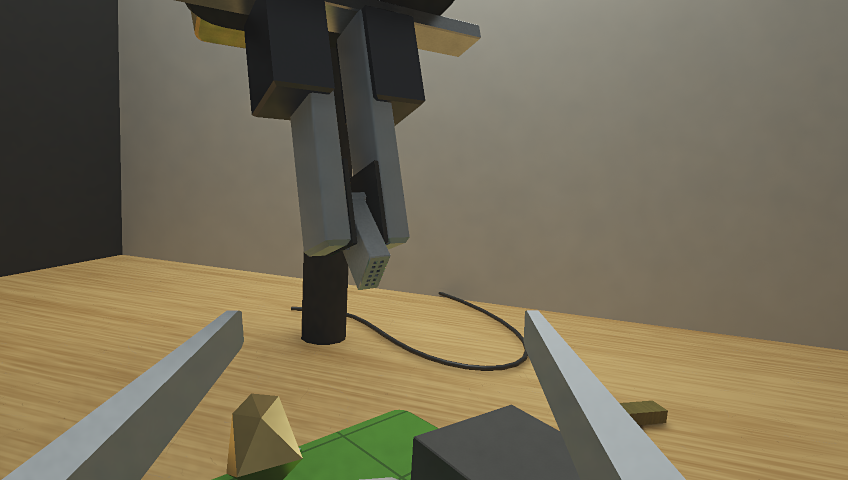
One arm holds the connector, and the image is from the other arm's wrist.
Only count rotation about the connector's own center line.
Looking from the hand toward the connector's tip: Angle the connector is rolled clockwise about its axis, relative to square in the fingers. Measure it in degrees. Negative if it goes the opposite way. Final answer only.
5
